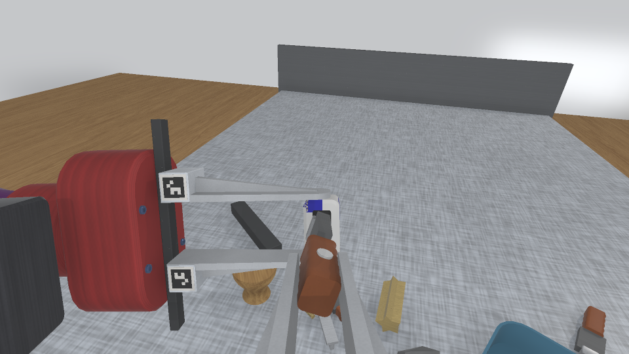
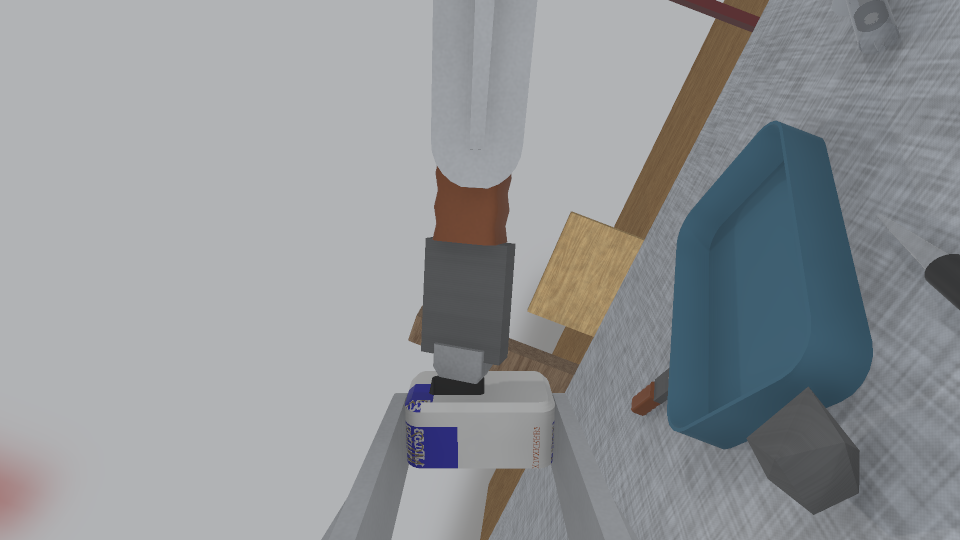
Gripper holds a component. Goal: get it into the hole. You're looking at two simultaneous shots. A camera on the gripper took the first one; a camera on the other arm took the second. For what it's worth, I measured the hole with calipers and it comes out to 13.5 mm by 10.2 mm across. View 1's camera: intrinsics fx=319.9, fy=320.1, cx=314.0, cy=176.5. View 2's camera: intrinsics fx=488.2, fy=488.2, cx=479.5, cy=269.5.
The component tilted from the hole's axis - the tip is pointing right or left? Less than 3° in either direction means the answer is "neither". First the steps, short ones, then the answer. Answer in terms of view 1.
Tip at (317, 226)
50 mm back along its center line: (318, 269)
If it were straight, that would be at (308, 262)
The difference has a component of 11.4 px right
At about 2.42 px/mm, that's 11.4 / 2.42 = 4.7 mm
Its back end leans asin(4.7 / 50) = 5° that way, so its tip points left
=> Left
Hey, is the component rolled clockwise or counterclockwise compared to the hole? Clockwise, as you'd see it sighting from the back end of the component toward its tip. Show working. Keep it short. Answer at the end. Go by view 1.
Across its tip, its midline runs from (311, 224) to (323, 228)
Matched to the hole, that would run from (310, 226) to (324, 226)
So it's rolled about 20° clockwise
=> Clockwise
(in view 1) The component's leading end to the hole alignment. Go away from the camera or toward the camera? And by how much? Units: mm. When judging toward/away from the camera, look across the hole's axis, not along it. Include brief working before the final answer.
View 1: tip at (317, 226), hole at (321, 222)
View 2: tip at (462, 375), hole at (457, 384)
Let g be the gap along the axis, d the offset away from view 1's camera, and s the offset to the right in view 1
s ≈ -1.8 mm
In view 1 it looks 3.0 mm out along the axis: 0.29 g + 0.96 d + 0.02 s = 3.0
In view 2 it looks 2.4 mm out along the axis: 0.89 g - 0.13 d + 0.44 s = 2.4
Solving: g = 3.9 mm, d = 2.0 mm
=> Toward, 2.0 mm
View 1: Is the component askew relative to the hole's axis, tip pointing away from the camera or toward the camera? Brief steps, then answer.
If it were straight, the component would be seen about 18° from end-on
It's seen about 21° from end-on
Its back end leans 21 - 18 = 3° away from the camera, so its tip points toward the camera
=> Toward
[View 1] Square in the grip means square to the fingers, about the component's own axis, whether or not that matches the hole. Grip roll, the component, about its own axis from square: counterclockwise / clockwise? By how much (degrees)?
Clockwise, 20°
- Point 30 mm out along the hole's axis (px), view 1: (318, 239)
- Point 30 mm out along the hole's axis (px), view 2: (456, 273)
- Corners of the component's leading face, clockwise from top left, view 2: (437, 376), (450, 366), (487, 373), (476, 384)
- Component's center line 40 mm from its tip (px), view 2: (471, 217)
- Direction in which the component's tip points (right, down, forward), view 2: [-0.06, 0.99, 0.16]
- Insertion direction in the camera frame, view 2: [0.00, 0.97, 0.24]
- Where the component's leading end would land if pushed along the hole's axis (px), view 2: (463, 389)
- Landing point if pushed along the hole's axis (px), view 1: (317, 224)
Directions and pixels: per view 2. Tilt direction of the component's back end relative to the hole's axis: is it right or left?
Right
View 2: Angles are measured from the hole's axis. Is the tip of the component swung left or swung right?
It's swung left.
